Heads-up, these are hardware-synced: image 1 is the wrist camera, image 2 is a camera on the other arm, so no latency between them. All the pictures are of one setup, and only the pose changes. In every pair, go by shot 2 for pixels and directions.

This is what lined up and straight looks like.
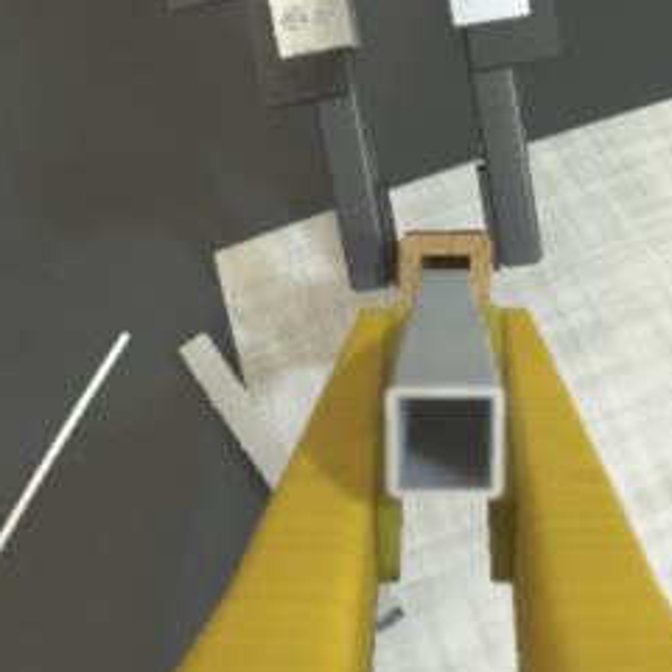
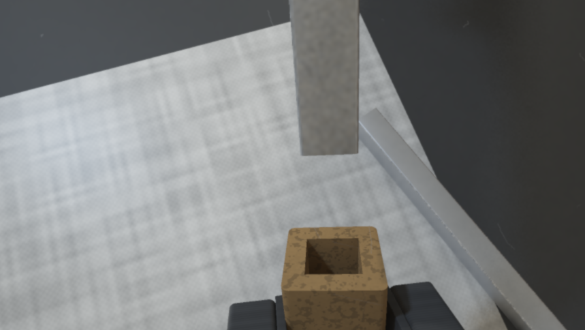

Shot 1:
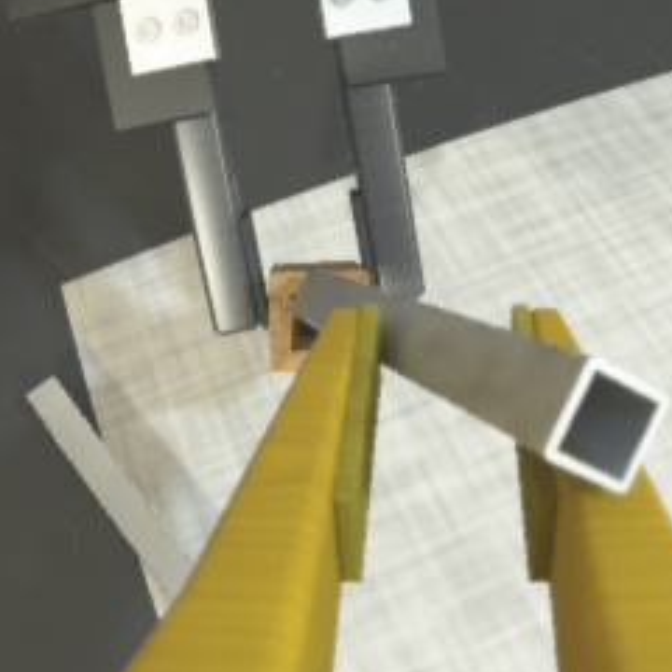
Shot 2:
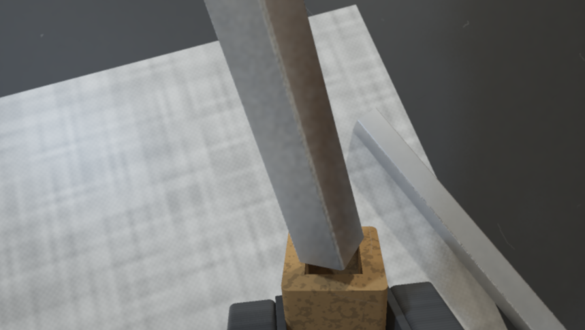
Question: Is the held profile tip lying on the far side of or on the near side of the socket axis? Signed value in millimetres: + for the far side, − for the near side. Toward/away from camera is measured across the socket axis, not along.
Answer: -5
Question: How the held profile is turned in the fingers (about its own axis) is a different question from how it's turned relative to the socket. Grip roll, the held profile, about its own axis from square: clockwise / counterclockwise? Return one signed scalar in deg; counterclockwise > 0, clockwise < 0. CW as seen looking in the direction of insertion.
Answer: -28
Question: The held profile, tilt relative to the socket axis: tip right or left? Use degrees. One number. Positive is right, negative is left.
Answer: 12
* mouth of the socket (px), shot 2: (332, 255)
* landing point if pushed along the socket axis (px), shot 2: (332, 272)
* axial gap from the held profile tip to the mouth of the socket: 6 mm

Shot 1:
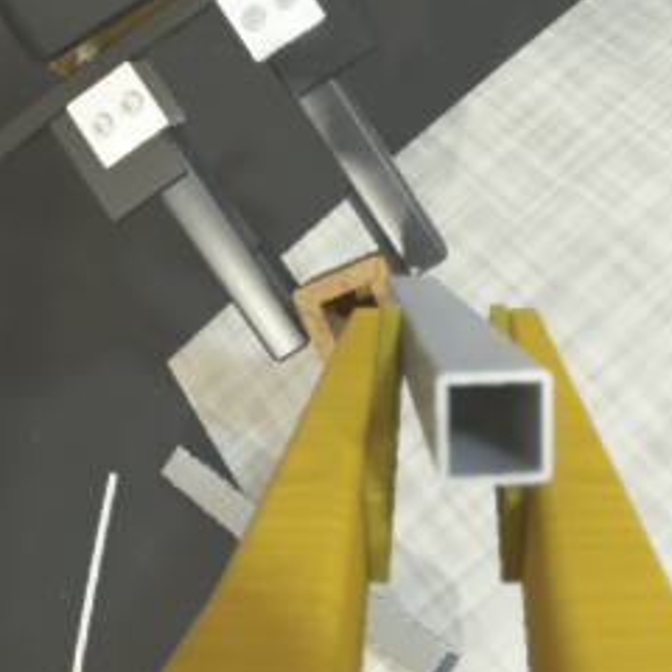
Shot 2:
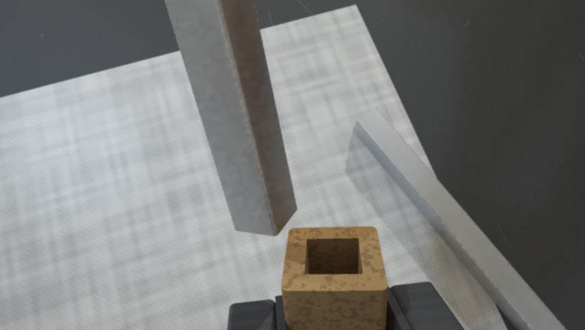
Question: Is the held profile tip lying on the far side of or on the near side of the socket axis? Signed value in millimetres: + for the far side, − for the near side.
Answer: 1
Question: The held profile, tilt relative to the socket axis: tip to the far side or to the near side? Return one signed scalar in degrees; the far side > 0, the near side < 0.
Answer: -1
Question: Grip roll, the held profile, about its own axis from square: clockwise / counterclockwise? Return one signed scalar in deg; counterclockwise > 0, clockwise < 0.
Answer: 1
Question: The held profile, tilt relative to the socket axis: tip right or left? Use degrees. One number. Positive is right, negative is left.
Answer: 6
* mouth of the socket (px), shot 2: (332, 255)
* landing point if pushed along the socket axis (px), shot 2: (271, 256)
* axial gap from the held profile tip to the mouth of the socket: 10 mm

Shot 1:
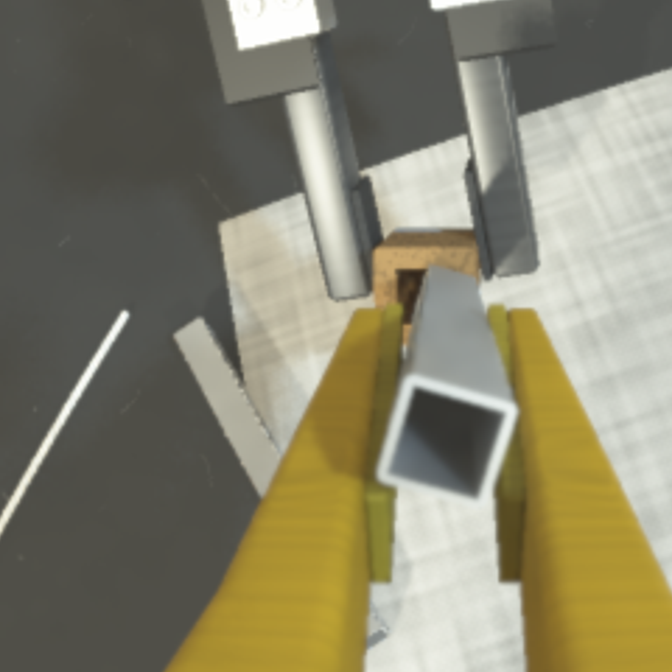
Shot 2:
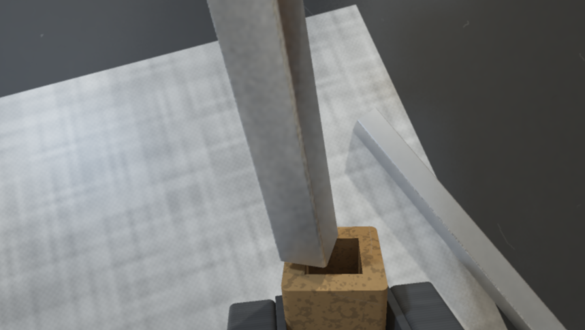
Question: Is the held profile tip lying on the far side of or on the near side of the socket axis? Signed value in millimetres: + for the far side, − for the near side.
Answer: -1
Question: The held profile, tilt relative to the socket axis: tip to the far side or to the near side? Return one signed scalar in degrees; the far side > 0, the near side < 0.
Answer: 6
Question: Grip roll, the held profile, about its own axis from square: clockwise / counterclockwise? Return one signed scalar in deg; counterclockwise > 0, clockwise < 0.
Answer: -17
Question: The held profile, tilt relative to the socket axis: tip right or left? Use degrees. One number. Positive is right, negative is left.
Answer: 6
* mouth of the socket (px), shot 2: (332, 255)
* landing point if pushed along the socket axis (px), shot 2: (310, 260)
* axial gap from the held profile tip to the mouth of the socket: 4 mm
